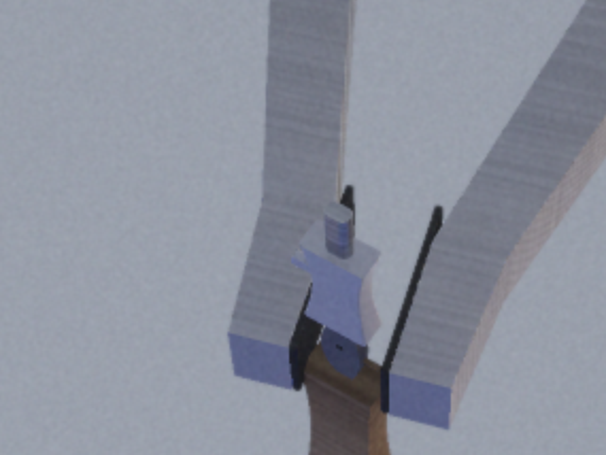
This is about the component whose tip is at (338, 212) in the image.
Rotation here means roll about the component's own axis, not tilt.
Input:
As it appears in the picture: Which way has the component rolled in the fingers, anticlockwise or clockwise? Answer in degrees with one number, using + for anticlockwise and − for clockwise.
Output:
-16.0
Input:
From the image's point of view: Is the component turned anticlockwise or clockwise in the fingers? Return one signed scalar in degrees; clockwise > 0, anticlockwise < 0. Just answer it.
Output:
16.0
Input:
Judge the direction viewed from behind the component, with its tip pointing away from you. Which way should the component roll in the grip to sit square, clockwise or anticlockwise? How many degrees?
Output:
16.0° clockwise
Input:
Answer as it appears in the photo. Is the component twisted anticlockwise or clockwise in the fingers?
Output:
Clockwise
